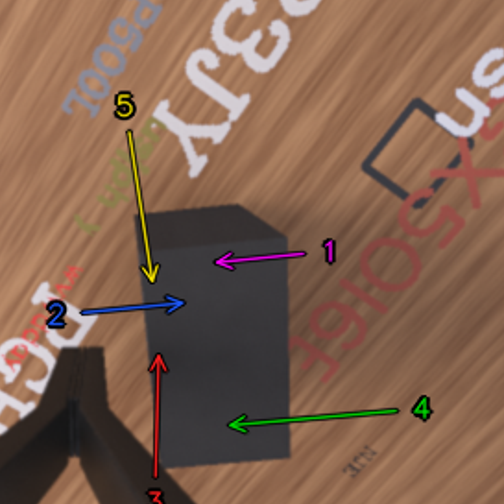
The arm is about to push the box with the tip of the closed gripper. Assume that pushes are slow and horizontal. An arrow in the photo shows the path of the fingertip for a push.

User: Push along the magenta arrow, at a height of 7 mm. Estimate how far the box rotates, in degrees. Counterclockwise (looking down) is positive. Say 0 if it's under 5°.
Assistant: 31

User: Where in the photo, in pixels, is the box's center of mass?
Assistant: (203, 322)

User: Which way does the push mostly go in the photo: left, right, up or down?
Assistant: left
